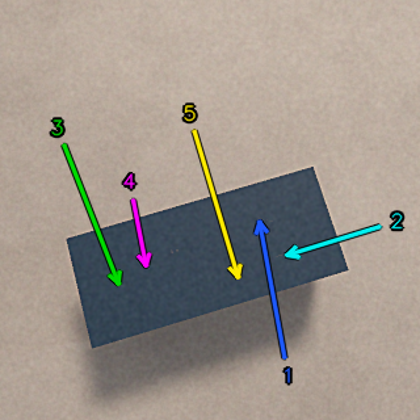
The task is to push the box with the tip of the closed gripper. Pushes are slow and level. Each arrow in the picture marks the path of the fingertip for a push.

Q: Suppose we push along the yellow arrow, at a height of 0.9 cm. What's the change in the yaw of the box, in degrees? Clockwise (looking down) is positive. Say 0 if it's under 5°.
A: 37
